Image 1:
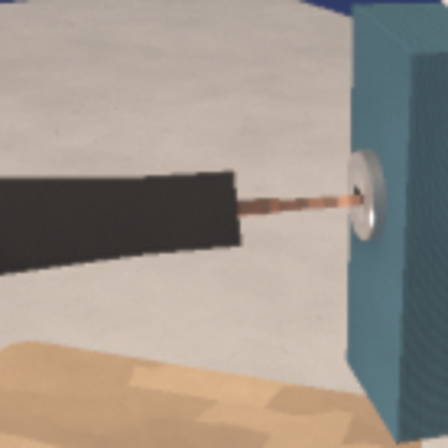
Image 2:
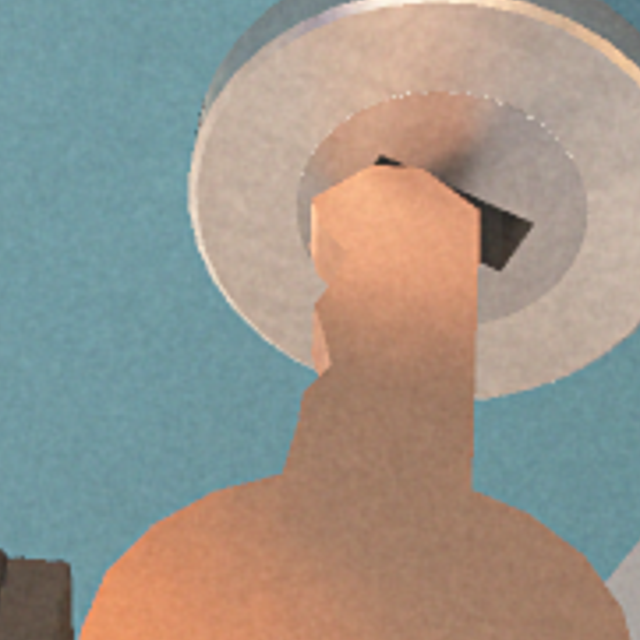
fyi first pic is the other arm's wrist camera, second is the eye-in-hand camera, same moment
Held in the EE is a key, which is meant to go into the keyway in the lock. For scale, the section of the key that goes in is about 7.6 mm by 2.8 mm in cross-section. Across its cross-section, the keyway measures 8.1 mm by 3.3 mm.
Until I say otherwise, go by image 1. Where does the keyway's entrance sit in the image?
(358, 195)
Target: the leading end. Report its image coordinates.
(361, 200)
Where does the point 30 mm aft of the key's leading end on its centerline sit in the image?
(244, 208)
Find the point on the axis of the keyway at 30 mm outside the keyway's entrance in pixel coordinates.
(242, 204)
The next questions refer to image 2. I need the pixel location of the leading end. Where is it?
(396, 191)
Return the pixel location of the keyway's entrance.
(441, 213)
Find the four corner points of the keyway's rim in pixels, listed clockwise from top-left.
(380, 153), (534, 223), (500, 271), (348, 204)
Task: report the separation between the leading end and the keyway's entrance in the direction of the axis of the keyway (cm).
0.02 cm
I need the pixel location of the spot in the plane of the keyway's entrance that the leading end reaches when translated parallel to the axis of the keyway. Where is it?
(396, 189)
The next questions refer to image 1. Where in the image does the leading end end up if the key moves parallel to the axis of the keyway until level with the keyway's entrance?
(361, 200)
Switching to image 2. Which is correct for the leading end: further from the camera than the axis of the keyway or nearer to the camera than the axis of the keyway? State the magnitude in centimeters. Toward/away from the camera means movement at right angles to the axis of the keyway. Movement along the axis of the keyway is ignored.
nearer, 0.13 cm
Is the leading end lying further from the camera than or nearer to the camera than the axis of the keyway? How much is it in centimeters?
nearer, 0.13 cm
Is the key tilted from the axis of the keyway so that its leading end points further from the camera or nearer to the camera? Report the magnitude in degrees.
0°
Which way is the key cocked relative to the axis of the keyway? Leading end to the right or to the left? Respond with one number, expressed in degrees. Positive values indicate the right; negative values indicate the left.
0
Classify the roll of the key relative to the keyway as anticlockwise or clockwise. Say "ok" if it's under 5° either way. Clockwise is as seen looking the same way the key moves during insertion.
anticlockwise
